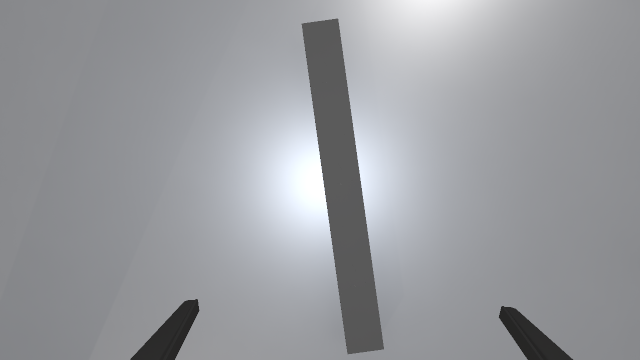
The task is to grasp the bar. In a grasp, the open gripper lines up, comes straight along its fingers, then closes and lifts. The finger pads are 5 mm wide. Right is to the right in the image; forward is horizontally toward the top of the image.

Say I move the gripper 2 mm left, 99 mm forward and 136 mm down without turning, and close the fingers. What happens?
It's held firmly, and lifts cleanly.
